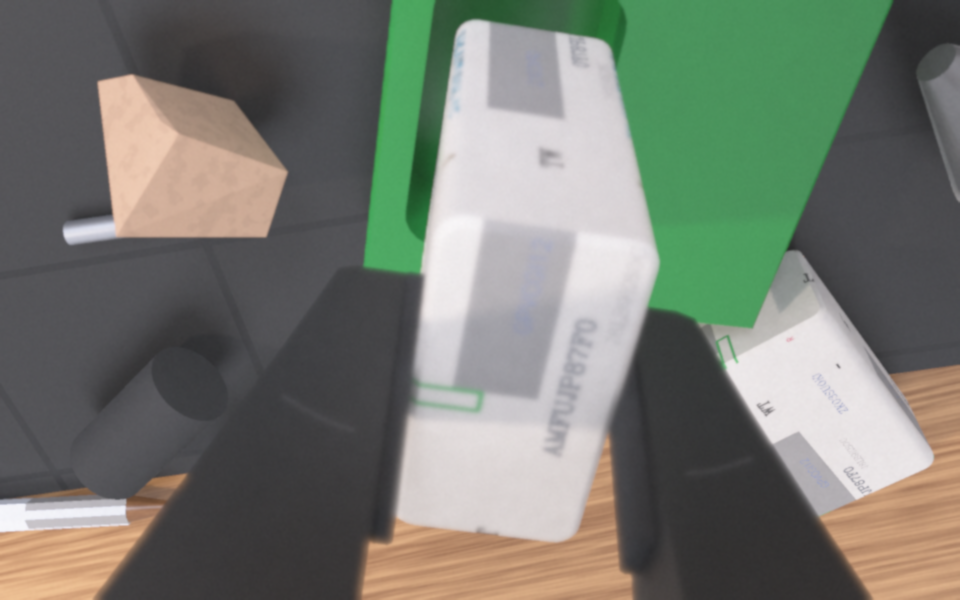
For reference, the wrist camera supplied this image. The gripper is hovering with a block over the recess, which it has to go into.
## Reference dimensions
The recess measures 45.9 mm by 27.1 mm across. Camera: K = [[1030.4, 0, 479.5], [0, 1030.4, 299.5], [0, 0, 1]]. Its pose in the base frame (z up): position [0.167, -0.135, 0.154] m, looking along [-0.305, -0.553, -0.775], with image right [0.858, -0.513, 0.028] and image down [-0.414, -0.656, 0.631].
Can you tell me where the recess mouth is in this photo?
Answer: [509, 128]
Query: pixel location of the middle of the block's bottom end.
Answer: [511, 163]
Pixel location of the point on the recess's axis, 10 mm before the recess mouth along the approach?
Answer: [512, 163]
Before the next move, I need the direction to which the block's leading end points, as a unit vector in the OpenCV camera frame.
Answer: [0.02, -0.57, 0.82]
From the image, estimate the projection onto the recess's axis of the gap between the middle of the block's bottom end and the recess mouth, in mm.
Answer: 13
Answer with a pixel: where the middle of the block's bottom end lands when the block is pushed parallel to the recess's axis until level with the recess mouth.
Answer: [506, 116]
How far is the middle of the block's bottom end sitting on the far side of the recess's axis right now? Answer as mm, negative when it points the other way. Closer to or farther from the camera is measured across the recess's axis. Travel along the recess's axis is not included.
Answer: -2
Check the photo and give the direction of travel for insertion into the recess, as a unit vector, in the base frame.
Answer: [0.00, 0.00, -1.00]
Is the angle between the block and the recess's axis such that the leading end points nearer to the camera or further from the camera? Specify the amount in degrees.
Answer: 5 degrees further
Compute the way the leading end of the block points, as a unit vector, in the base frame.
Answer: [0.00, -0.09, -1.00]
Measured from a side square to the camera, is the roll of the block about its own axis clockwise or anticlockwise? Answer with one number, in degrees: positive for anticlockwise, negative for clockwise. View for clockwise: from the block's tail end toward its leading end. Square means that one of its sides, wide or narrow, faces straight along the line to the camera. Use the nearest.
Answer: -11
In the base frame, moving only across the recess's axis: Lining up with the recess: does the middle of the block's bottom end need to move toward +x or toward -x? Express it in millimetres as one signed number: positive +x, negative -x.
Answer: -1
